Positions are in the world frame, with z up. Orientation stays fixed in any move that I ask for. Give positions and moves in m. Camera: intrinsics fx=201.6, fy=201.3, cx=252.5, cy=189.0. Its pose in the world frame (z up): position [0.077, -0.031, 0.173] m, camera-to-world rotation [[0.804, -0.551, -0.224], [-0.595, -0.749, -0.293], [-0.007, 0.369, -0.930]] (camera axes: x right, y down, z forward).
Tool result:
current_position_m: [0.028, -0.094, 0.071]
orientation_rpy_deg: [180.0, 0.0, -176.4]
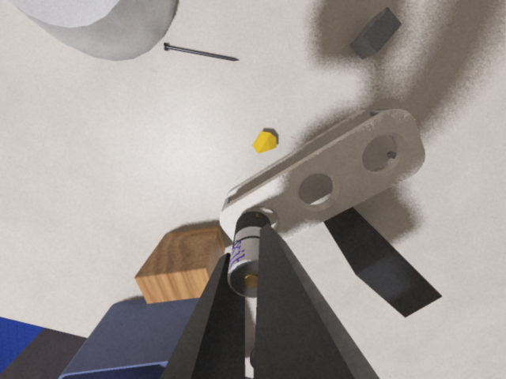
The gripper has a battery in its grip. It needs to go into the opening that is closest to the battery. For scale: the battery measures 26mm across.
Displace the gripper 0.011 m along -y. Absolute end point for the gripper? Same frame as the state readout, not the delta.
[0.028, -0.105, 0.071]

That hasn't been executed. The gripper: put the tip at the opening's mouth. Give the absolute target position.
[0.032, -0.098, 0.066]

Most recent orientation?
[180.0, 0.0, -176.4]
